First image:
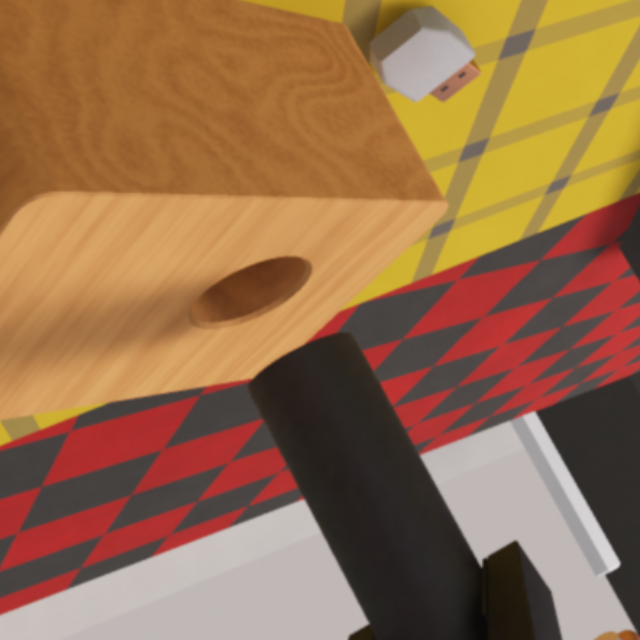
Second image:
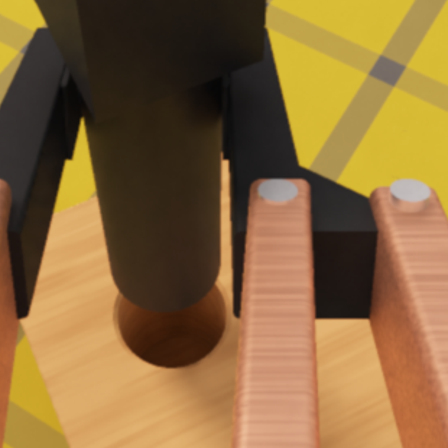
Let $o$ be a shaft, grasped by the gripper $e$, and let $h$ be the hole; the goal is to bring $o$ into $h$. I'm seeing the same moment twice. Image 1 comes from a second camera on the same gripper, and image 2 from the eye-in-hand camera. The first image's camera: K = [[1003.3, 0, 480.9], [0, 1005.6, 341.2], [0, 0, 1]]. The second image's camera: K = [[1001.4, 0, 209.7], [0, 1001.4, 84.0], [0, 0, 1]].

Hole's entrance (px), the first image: (251, 293)
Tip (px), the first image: (301, 363)
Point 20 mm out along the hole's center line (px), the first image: (297, 384)
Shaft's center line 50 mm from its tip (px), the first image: (428, 600)
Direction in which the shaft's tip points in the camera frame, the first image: [-0.49, -0.85, 0.19]
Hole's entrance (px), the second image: (172, 313)
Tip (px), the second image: (165, 260)
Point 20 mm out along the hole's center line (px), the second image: (168, 273)
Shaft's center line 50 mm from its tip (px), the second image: (152, 113)
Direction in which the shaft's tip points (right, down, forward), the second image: [0.01, 0.62, 0.79]
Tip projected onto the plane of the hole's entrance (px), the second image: (168, 291)
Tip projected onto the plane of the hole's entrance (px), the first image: (267, 295)
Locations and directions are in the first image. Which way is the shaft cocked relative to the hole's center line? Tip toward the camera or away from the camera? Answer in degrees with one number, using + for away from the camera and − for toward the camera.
-3
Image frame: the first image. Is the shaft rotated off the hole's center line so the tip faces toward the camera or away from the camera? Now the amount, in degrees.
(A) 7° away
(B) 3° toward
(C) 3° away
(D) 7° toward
B
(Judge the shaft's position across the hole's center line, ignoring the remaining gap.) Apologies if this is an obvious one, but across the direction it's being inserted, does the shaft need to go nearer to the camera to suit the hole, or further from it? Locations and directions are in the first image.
nearer
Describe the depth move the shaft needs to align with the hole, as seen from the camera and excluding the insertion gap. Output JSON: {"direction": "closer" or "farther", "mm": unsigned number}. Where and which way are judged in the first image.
{"direction": "closer", "mm": 4}
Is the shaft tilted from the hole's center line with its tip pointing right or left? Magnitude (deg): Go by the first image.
Left, 1°
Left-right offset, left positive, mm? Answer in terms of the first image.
-2 mm
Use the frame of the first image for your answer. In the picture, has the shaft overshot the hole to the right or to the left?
It has overshot to the right.
